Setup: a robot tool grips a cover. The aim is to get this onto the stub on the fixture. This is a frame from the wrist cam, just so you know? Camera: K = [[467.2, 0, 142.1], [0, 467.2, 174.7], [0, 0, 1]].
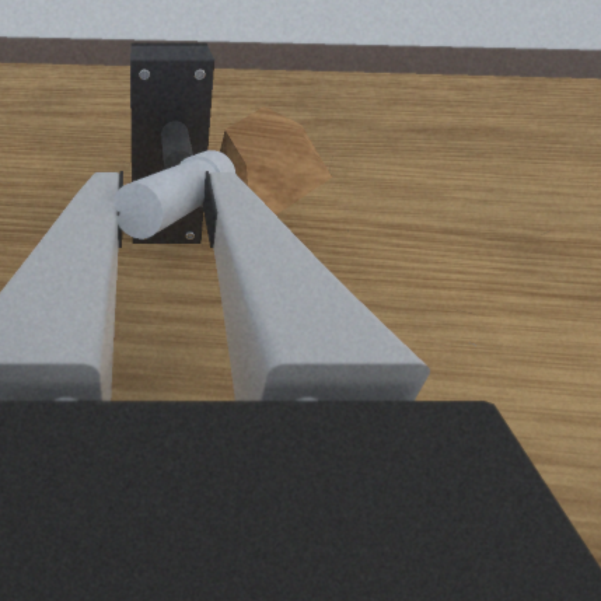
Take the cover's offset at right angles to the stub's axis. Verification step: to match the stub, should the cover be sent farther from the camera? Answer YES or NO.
NO
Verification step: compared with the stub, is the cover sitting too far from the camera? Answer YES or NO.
YES
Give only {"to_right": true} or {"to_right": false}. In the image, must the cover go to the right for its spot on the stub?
{"to_right": false}
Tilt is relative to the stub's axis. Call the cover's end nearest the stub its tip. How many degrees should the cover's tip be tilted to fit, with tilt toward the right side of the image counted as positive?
-24°
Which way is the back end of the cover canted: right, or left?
It's canted left.
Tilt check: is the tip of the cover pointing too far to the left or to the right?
right
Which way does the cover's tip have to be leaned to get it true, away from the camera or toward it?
Toward
